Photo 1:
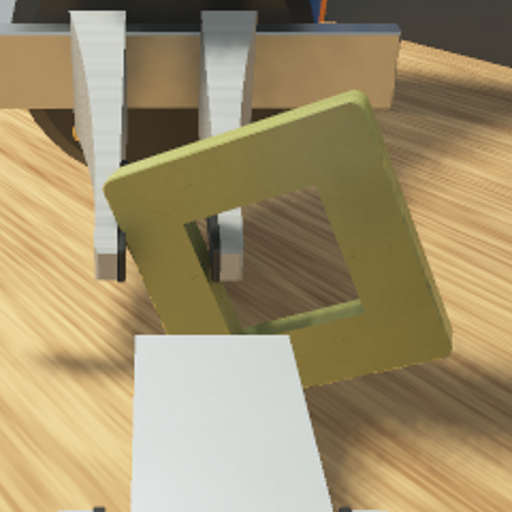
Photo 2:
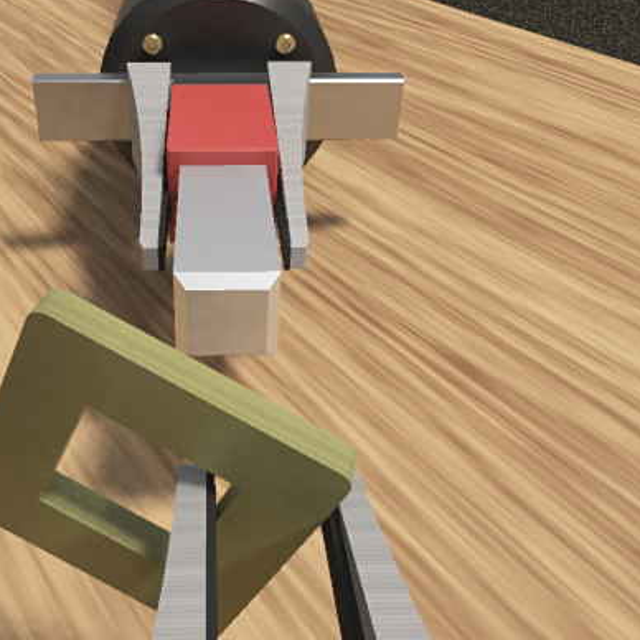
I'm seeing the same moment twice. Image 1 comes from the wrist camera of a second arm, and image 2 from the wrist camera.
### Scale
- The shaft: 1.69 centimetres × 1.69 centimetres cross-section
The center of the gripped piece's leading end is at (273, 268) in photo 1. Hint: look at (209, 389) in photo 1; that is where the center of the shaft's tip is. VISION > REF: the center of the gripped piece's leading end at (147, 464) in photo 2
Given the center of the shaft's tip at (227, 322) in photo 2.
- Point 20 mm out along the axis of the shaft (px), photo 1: (201, 307)
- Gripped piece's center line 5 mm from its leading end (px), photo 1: (279, 253)
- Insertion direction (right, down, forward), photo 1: [0.00, 0.39, -0.92]
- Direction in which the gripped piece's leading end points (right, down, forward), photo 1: [-0.29, 0.38, -0.88]
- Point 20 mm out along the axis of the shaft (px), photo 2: (230, 411)
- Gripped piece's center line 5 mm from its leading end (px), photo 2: (133, 494)
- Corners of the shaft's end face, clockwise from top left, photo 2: (185, 290), (268, 289), (266, 353), (187, 354)
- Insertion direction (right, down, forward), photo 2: [-0.02, -0.53, 0.85]
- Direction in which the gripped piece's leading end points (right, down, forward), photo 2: [0.27, -0.51, 0.82]
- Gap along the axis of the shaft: 30.1 mm
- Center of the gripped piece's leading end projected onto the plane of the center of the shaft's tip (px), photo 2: (159, 319)
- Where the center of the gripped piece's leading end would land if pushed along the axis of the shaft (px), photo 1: (302, 383)
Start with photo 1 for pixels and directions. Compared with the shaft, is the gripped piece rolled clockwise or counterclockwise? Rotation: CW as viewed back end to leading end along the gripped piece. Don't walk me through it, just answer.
Clockwise
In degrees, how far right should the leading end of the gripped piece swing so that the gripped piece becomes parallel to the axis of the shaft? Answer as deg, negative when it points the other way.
16.3
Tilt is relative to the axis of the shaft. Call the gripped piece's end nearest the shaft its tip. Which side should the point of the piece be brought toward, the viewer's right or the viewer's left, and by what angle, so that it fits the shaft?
The viewer's right, 16.3°
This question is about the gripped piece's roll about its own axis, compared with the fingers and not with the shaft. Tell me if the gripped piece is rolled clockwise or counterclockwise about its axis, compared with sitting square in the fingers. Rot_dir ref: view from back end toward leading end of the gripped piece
Clockwise
